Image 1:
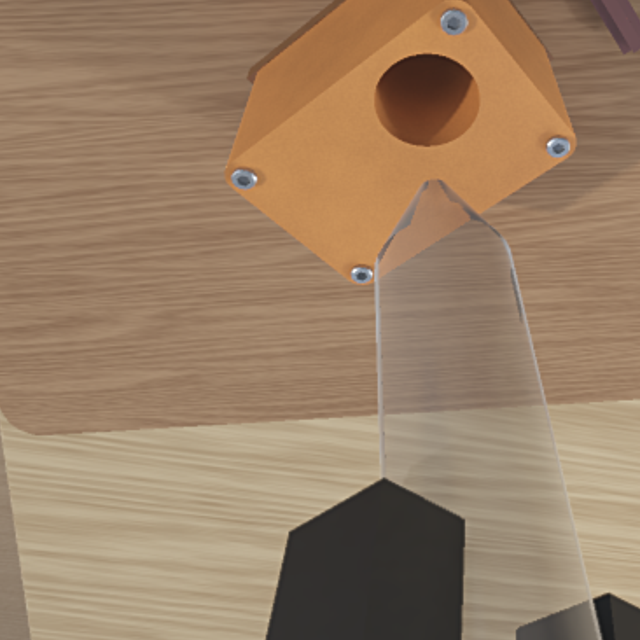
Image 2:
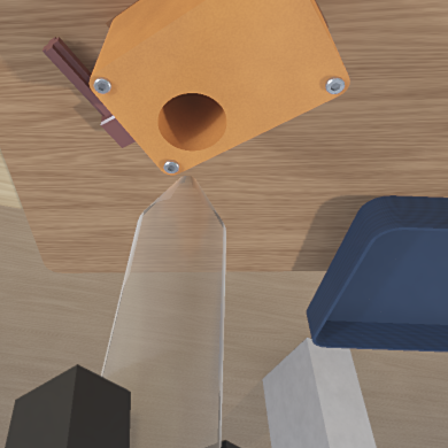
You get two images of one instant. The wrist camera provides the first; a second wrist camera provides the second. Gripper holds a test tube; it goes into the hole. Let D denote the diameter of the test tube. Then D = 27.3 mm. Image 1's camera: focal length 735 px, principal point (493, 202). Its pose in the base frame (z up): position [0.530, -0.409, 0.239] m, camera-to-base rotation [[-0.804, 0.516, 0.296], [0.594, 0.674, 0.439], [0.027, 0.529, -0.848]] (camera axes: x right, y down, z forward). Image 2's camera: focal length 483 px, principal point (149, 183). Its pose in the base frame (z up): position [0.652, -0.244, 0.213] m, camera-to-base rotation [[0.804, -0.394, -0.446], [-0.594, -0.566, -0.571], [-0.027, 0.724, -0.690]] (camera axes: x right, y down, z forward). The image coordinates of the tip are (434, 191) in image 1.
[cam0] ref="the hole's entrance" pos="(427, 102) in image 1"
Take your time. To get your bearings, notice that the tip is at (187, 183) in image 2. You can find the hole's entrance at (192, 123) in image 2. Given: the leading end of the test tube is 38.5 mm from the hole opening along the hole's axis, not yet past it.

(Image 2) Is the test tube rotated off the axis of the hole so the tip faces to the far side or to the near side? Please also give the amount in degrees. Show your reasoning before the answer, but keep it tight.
Tip at (187, 183)
50 mm back along its center line: (172, 299)
If it were straight, that would be at (180, 305)
The difference has a component of 5.1 px to the near side
At about 2.25 px/mm, that's 5.1 / 2.25 = 2.3 mm
Its tail end leans asin(2.3 / 50) = 3° that way, so its tip points to the far side
Final answer: far side, 3°
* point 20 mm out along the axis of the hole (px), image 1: (429, 143)
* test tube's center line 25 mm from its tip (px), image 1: (444, 270)
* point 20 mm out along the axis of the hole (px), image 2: (190, 153)
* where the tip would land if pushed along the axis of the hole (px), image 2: (191, 121)
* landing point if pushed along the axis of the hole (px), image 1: (429, 104)

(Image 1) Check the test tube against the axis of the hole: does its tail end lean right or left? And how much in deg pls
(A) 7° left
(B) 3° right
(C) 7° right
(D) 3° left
B

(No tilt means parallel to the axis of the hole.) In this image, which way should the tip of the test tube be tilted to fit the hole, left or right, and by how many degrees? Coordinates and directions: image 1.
Right, 3 degrees
